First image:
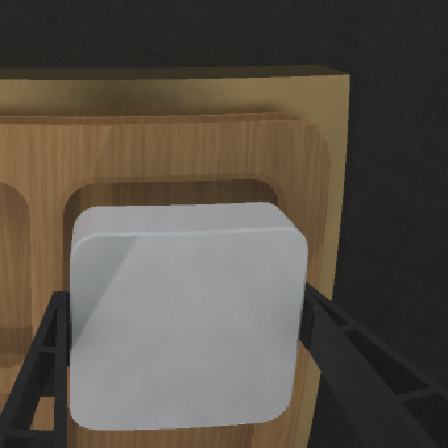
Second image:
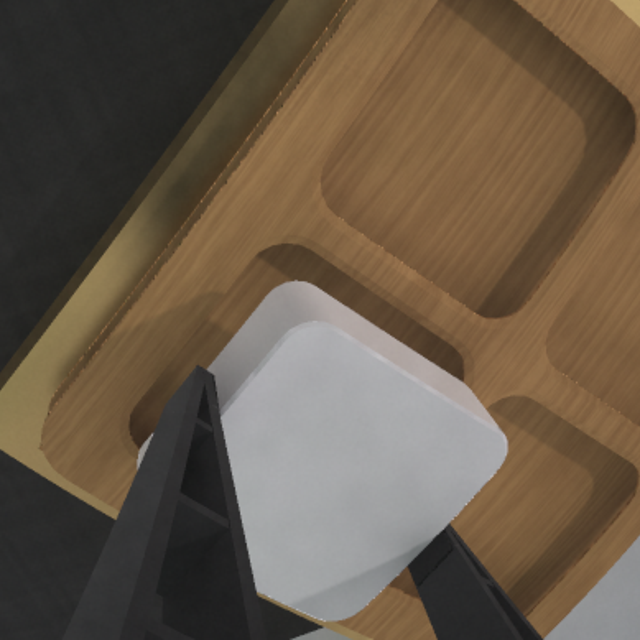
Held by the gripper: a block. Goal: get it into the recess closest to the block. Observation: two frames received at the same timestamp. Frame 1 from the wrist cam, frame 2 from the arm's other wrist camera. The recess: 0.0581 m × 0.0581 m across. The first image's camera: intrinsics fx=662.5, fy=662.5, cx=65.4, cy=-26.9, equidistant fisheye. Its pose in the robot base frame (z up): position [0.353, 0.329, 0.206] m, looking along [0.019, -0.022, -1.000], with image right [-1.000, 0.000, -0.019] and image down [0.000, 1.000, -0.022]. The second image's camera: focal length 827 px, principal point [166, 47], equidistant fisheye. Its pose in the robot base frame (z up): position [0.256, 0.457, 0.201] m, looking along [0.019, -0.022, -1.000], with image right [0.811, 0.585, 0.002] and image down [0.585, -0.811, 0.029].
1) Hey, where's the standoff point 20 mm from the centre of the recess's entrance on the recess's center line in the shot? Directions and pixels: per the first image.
[181, 316]
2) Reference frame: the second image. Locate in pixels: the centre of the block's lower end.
[309, 434]
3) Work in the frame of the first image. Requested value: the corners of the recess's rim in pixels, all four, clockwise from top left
[63, 183], [282, 177], [264, 363], [63, 372]
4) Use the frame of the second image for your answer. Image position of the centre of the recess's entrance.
[301, 406]
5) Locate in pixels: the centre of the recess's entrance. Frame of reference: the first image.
[171, 282]
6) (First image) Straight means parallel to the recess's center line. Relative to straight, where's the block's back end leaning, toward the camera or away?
It's leaning toward the camera.
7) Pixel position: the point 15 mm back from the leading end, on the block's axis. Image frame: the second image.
[322, 474]
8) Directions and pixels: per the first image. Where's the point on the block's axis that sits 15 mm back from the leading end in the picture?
[184, 327]
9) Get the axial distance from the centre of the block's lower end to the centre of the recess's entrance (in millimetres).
12.3 mm
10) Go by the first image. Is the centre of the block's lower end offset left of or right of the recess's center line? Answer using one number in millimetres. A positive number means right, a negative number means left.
0.2
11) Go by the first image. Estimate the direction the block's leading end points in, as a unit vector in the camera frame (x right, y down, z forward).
[0.04, 0.05, 1.00]
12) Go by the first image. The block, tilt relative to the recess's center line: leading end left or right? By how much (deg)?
right, 1°
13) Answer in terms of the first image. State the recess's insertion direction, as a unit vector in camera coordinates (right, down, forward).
[0.02, 0.02, 1.00]
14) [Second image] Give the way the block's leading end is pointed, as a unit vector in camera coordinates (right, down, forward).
[0.00, -0.07, 1.00]
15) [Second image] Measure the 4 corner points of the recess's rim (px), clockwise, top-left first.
[277, 227], [482, 366], [319, 553], [111, 435]
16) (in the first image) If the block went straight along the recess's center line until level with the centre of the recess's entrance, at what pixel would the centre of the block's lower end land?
[171, 280]
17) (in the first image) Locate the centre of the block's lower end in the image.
[177, 300]
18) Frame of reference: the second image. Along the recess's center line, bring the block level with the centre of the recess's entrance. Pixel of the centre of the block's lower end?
[299, 408]
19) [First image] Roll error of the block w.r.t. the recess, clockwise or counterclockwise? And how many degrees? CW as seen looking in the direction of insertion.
0°
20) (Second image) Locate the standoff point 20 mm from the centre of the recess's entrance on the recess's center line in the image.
[317, 451]
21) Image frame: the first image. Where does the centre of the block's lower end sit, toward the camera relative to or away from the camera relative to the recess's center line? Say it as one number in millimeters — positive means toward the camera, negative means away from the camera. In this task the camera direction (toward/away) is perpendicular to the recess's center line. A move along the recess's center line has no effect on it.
0.5
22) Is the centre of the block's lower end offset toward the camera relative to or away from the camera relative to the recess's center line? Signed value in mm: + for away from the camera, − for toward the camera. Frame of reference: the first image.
-0.5
